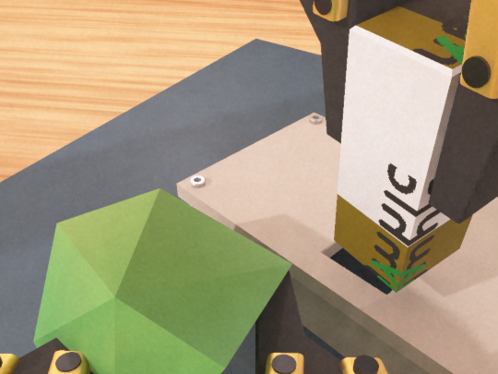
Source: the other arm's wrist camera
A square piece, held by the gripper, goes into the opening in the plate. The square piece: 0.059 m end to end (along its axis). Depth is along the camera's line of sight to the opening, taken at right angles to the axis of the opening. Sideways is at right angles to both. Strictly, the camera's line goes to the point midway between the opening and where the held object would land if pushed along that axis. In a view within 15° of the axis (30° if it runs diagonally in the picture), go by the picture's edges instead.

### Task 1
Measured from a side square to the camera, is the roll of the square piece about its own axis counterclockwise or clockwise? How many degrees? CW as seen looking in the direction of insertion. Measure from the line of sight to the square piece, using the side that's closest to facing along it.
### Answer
Clockwise, 35 degrees

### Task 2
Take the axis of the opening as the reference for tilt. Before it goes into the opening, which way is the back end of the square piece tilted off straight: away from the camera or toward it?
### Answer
The back end is tilted 6° toward the camera.

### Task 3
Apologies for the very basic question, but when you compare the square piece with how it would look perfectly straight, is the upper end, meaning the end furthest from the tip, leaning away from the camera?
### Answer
No

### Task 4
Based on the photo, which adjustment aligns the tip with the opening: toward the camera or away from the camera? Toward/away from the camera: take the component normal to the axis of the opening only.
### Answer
Away

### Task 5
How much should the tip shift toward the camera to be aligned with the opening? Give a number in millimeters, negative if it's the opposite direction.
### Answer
-10

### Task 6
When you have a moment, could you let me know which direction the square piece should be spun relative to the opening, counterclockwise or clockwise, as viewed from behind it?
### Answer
Counterclockwise

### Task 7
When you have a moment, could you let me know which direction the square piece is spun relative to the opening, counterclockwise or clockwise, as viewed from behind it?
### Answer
Clockwise
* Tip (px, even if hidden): (394, 246)
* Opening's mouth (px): (377, 252)
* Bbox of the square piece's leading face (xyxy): [337, 206, 455, 291]
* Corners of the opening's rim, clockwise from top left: (322, 252), (368, 217), (432, 253), (387, 294)
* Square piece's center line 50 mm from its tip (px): (434, 71)
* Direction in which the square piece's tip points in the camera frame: [0.09, 0.62, 0.78]
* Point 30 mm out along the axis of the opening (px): (399, 170)
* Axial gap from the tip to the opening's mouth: 13 mm
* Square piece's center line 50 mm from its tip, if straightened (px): (451, 60)
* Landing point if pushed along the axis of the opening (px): (385, 277)
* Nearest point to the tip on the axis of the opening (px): (385, 220)
